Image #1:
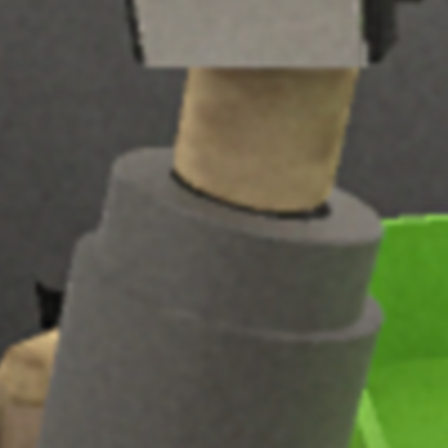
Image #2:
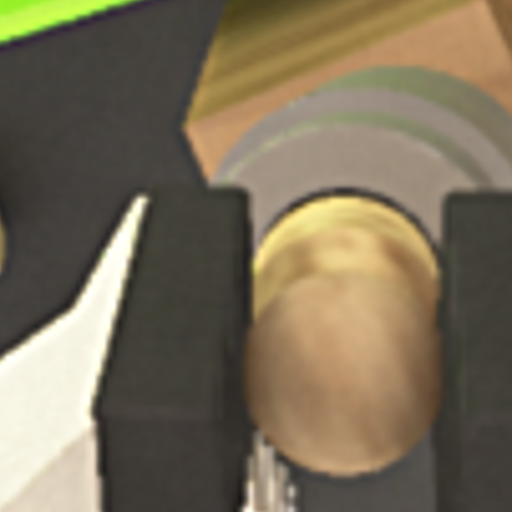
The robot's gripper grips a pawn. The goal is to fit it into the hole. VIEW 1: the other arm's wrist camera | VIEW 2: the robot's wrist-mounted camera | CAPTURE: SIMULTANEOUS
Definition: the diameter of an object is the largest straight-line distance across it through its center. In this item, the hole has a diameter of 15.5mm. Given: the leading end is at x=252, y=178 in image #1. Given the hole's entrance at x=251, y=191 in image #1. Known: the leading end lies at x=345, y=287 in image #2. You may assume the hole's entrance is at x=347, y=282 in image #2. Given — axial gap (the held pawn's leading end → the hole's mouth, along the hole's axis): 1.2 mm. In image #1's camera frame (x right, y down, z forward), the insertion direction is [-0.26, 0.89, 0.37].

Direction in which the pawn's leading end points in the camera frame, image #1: [-0.24, 0.82, 0.52]
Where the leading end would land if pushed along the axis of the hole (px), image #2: x=347, y=284
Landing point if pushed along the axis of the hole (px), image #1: x=249, y=191
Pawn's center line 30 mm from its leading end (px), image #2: x=343, y=391
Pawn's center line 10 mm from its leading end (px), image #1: x=271, y=78
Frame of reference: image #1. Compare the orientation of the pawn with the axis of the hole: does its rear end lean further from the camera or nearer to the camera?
Nearer
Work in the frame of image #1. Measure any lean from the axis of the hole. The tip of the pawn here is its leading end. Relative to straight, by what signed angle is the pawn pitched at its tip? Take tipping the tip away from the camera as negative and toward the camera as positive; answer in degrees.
-9°
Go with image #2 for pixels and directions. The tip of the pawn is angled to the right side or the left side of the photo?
It is angled to the left side.
